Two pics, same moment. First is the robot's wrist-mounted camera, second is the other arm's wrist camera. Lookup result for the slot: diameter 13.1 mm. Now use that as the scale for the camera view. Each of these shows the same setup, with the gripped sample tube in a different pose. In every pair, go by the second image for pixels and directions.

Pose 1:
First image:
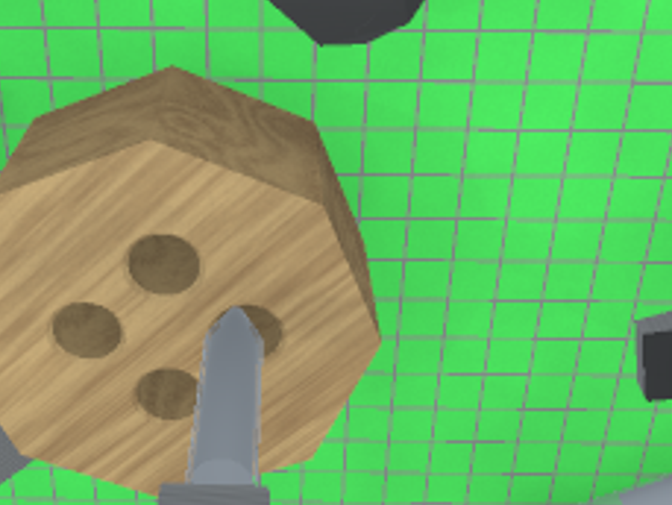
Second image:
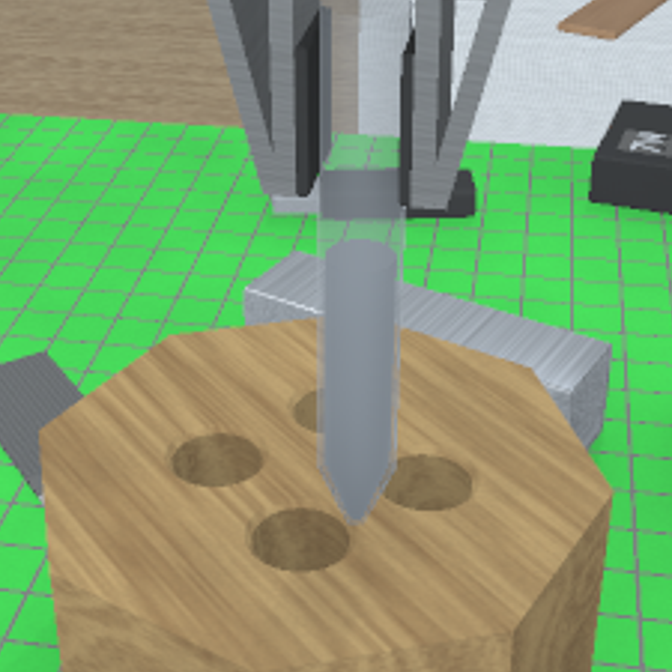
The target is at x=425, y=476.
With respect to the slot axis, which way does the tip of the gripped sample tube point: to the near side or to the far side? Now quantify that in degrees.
1 degree to the near side
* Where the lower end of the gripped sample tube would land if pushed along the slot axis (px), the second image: x=355, y=530
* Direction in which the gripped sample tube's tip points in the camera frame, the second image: [0.01, 0.88, 0.47]

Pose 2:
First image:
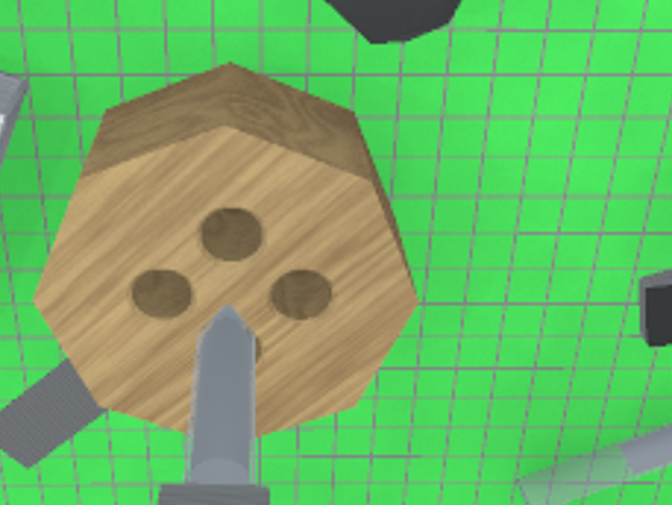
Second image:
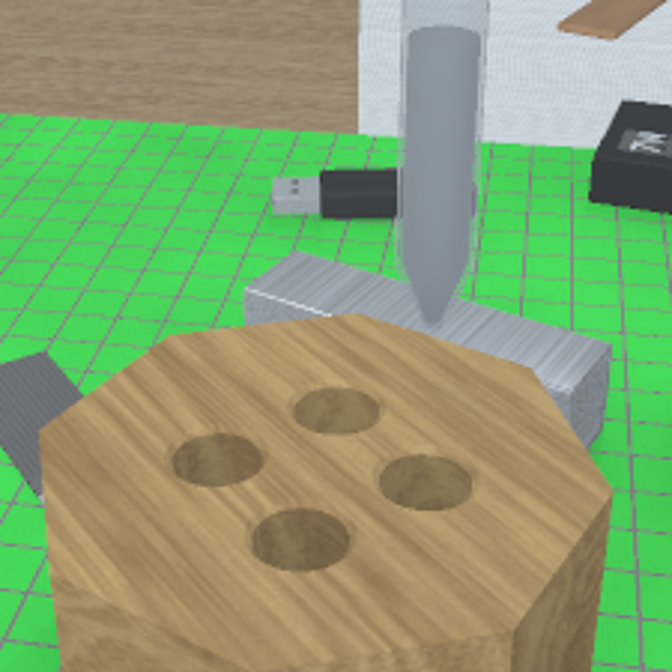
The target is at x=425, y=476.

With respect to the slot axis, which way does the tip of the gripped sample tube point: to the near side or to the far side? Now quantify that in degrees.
0 degrees
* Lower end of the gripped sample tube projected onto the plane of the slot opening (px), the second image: x=425, y=476
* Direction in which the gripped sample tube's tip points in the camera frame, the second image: [0.02, 0.88, 0.48]
